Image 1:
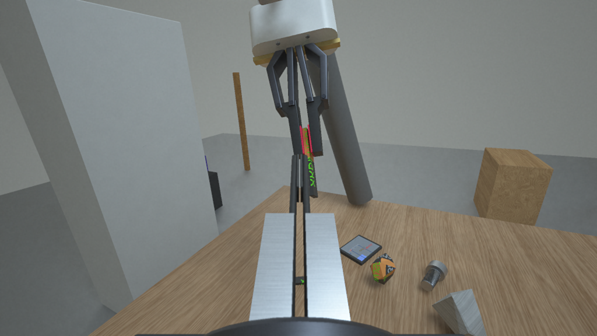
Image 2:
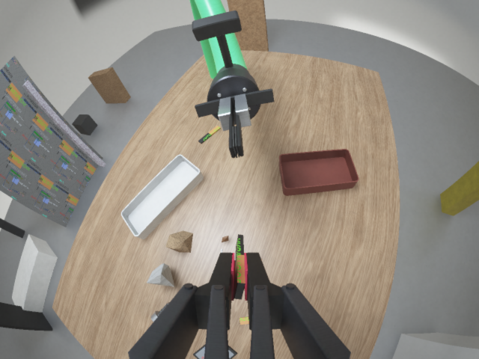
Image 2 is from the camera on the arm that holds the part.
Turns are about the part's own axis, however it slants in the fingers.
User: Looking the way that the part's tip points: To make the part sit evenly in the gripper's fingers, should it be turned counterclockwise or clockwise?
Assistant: Counterclockwise

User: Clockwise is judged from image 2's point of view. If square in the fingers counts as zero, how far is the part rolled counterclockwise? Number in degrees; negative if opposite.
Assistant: -9

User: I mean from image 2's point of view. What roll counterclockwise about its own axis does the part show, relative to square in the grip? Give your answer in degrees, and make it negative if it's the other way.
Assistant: -9
